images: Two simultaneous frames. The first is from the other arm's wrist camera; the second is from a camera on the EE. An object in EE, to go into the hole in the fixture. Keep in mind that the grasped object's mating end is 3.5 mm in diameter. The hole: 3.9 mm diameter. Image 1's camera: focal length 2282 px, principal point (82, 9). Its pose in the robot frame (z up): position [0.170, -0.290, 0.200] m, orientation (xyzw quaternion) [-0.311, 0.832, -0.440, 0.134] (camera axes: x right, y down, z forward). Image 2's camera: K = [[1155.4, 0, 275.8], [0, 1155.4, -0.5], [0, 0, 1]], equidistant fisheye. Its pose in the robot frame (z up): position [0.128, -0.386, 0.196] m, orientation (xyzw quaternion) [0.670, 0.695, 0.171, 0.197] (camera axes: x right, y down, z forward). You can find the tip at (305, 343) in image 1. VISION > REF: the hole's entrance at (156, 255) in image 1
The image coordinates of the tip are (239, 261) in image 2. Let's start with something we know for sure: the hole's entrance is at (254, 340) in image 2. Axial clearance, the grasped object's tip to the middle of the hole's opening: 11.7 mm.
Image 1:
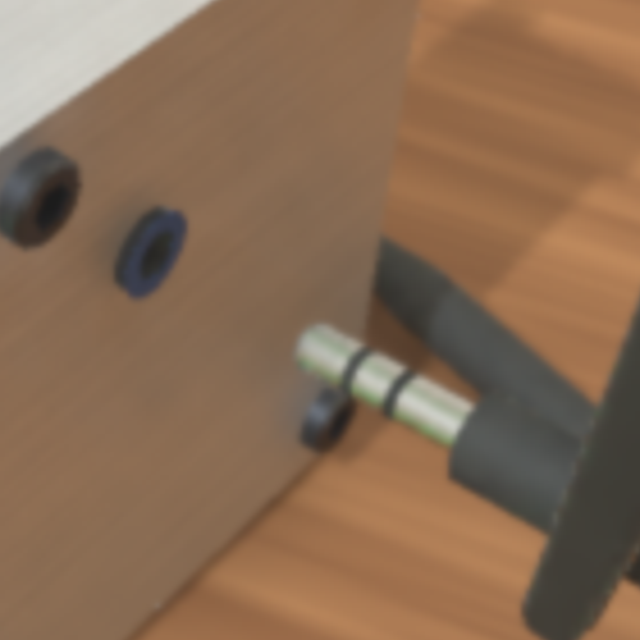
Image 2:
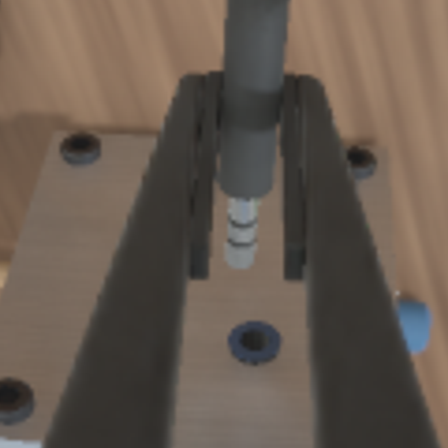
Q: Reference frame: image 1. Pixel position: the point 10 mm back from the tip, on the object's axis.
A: (425, 409)
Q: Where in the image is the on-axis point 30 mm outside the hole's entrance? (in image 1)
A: (526, 467)
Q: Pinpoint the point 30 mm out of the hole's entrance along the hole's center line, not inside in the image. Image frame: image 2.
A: (258, 159)
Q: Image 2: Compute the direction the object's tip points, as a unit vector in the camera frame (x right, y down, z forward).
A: [-0.07, 0.82, 0.57]
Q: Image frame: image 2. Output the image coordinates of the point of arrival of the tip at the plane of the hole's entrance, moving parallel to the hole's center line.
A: (239, 325)
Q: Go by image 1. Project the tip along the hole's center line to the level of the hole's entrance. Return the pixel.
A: (172, 266)
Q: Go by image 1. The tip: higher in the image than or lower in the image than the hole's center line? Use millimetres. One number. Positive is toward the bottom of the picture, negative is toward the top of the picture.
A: 0.1
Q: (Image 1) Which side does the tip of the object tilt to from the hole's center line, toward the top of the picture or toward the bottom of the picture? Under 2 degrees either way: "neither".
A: neither
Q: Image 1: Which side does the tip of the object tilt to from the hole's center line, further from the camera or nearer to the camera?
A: further
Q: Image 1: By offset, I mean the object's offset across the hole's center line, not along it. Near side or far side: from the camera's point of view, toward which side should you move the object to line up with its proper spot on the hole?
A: Near side
